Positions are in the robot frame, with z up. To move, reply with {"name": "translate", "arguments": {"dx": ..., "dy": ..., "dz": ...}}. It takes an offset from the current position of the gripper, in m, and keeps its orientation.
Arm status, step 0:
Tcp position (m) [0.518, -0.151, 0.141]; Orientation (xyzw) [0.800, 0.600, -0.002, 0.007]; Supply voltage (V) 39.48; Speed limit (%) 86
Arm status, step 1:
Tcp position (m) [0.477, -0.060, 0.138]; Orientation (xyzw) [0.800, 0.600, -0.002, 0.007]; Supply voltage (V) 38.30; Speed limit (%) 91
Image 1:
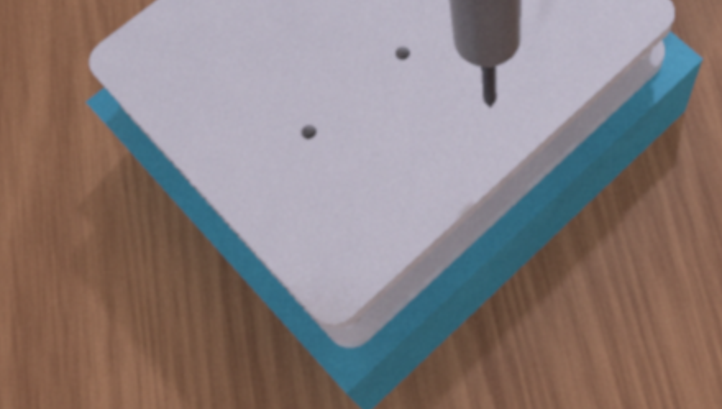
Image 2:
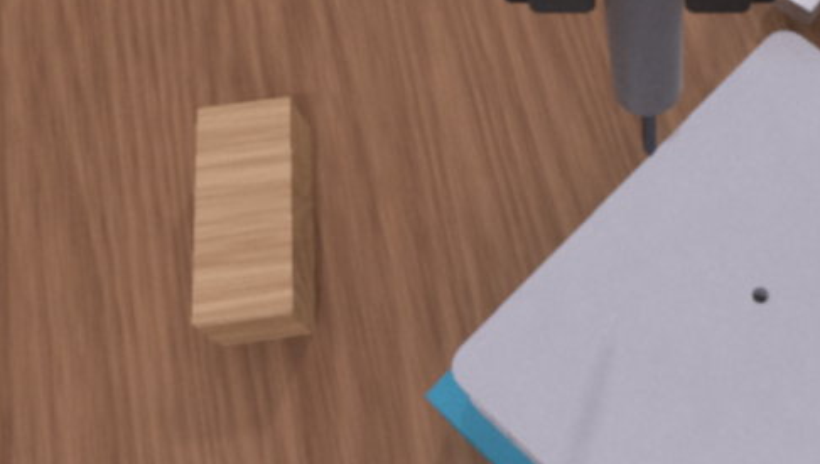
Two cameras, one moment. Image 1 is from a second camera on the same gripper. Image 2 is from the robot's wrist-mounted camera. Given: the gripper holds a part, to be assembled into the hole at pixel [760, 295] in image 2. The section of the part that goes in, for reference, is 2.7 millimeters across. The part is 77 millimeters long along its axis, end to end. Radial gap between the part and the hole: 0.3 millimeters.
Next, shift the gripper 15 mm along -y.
{"name": "translate", "arguments": {"dx": 0.000, "dy": -0.015, "dz": 0.000}}
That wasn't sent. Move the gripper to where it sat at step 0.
{"name": "translate", "arguments": {"dx": 0.041, "dy": -0.091, "dz": 0.003}}
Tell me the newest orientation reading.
[0.800, 0.600, -0.002, 0.007]
